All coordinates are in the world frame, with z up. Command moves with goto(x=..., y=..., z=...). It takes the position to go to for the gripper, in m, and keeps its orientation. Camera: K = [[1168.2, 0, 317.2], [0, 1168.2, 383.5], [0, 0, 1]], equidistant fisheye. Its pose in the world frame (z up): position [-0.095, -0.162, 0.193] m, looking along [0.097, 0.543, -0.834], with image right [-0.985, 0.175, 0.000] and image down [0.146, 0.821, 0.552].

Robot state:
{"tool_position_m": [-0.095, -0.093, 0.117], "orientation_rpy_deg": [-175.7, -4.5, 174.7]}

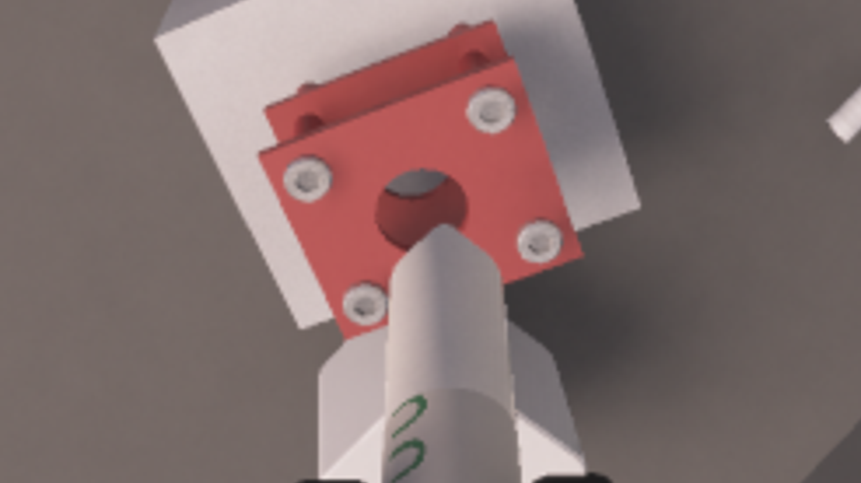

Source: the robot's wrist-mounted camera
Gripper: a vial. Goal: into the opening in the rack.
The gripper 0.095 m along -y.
goto(x=-0.095, y=-0.188, z=0.117)

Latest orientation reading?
[-175.7, -4.5, 174.7]

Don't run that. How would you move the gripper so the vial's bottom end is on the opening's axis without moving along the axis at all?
goto(x=-0.093, y=-0.085, z=0.117)
